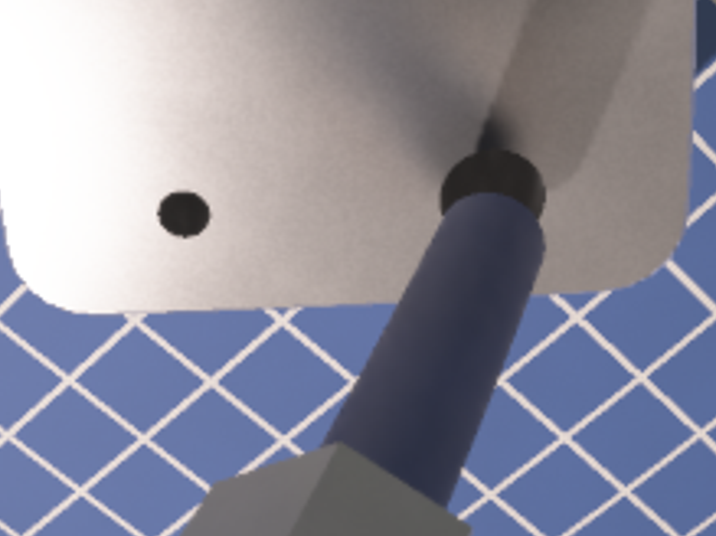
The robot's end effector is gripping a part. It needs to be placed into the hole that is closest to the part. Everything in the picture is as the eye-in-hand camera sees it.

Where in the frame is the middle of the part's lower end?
[491, 243]
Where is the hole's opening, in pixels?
[492, 198]
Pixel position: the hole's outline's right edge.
[545, 187]
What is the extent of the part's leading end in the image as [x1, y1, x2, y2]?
[438, 192, 545, 291]
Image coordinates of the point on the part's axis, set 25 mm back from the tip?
[448, 337]
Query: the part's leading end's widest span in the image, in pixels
109
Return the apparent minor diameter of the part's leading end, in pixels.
96
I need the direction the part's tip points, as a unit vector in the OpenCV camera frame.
[0.46, -0.37, 0.81]
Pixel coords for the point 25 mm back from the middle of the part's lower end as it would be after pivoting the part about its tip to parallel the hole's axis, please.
[509, 345]
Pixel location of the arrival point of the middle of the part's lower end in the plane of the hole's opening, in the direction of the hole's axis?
[482, 196]
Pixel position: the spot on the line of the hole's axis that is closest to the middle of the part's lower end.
[502, 245]
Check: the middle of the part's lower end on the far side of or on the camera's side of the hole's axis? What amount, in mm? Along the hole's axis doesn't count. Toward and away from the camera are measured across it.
0.6 mm to the camera's side
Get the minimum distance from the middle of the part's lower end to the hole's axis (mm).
1.5
